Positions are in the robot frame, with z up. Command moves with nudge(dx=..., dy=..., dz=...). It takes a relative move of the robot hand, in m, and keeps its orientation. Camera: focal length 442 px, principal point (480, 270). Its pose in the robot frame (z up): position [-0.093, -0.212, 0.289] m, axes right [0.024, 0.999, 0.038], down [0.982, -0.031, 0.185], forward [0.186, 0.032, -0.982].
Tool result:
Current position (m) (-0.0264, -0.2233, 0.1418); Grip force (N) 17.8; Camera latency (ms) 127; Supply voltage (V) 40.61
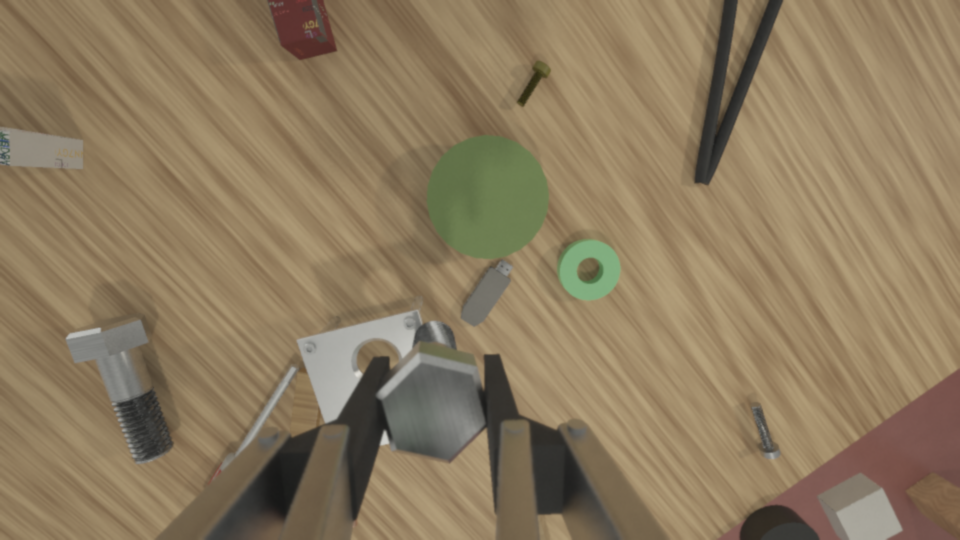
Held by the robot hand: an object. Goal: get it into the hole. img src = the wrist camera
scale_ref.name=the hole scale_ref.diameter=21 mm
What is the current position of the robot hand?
(-0.0264, -0.2233, 0.1418)
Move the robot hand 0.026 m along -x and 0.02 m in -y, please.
nudge(dx=-0.0260, dy=-0.0200, dz=0.0000)
